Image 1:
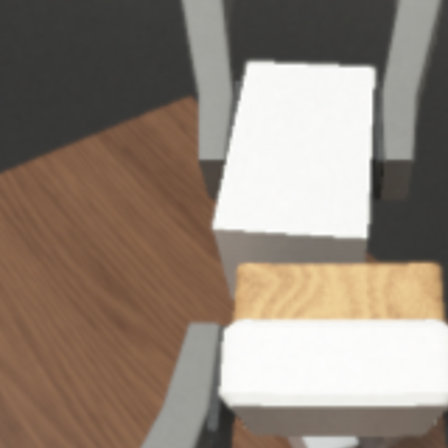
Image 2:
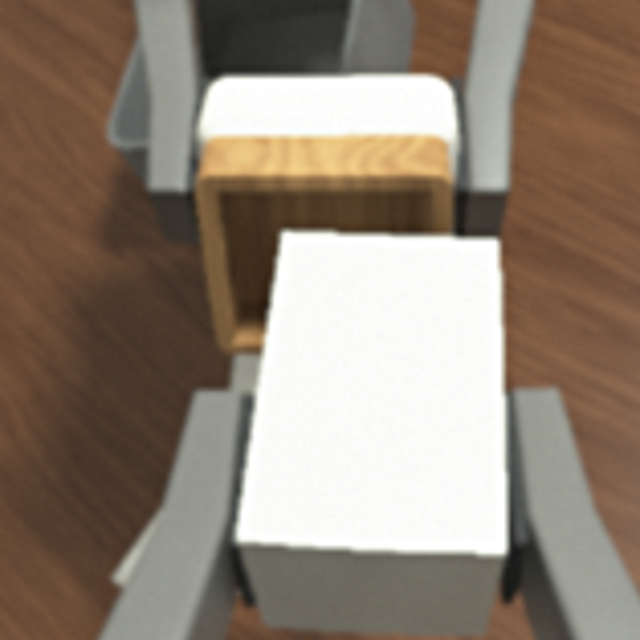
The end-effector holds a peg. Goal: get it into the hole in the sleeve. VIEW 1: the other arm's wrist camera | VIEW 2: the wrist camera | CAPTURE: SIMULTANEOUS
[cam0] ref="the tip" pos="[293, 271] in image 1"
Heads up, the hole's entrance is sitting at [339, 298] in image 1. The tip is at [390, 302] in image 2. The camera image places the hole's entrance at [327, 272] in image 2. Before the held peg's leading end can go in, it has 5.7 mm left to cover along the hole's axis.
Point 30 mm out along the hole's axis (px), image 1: [339, 162]
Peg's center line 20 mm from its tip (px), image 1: [302, 189]
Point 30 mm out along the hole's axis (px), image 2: [319, 437]
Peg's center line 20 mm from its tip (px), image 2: [382, 425]
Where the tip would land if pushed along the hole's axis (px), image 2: [389, 275]
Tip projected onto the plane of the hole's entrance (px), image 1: [292, 299]
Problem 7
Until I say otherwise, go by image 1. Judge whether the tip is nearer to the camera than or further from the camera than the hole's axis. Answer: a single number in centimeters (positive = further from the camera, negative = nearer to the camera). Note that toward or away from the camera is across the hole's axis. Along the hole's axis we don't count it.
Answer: 0.08
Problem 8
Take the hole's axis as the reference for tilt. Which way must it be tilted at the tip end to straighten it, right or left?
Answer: right
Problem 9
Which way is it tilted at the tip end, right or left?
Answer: left
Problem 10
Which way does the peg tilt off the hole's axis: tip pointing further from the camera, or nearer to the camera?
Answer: Nearer
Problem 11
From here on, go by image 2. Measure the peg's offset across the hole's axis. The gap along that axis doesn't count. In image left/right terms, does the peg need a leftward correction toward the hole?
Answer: Yes
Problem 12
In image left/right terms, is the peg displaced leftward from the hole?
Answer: No
